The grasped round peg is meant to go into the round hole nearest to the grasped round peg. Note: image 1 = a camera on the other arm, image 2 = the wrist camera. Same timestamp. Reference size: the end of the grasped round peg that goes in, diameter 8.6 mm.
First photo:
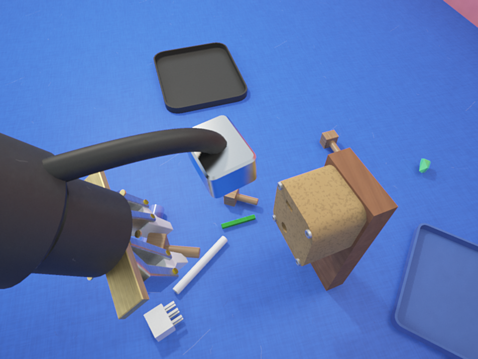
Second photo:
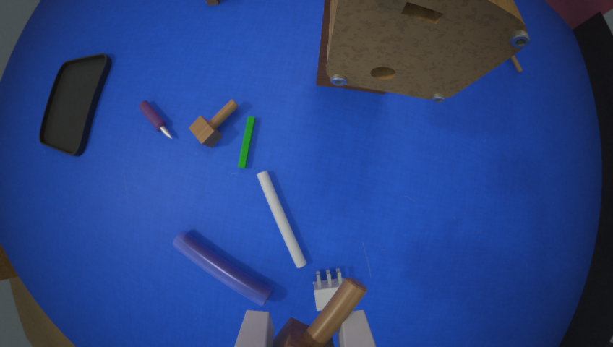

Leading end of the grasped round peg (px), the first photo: (199, 252)
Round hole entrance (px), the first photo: (284, 227)
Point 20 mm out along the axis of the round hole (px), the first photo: (262, 235)
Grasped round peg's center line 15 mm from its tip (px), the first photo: (180, 251)
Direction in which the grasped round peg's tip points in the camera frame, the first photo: [1.00, 0.07, -0.03]
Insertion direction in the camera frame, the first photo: [0.93, -0.30, 0.22]
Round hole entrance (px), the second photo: (383, 73)
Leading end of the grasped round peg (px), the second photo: (357, 282)
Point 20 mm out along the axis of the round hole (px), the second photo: (383, 125)
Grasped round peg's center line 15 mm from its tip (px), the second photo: (332, 317)
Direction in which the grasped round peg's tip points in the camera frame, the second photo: [0.53, -0.84, 0.10]
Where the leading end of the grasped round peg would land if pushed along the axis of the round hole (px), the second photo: (373, 70)
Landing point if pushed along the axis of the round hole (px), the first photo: (282, 222)

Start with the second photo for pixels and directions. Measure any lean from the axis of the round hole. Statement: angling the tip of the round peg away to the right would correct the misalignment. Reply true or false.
false

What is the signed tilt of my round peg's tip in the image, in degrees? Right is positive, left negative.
24°

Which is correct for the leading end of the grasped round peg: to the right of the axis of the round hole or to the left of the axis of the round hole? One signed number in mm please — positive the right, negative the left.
-3.6

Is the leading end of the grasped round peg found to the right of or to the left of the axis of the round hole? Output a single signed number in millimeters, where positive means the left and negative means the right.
3.6

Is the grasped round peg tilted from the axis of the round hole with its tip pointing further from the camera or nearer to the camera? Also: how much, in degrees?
10° further

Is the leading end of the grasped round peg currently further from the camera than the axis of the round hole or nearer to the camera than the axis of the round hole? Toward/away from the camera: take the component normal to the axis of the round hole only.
Nearer

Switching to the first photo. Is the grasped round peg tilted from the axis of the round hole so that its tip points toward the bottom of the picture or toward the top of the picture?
Down

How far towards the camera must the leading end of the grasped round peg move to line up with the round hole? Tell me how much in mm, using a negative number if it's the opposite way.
0.7

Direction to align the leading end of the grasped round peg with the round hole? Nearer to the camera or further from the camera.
Nearer
